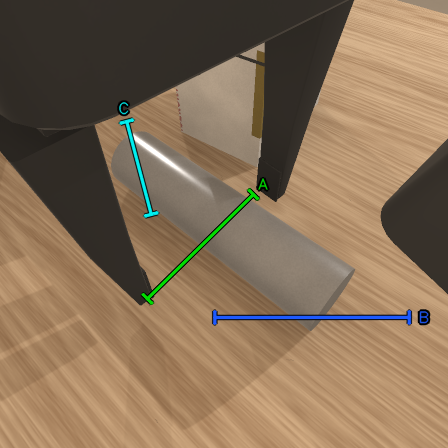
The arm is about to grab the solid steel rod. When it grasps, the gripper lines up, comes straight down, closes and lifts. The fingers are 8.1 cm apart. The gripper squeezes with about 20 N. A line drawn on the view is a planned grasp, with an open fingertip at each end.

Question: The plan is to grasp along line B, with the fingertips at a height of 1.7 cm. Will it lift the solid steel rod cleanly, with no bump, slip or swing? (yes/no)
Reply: no
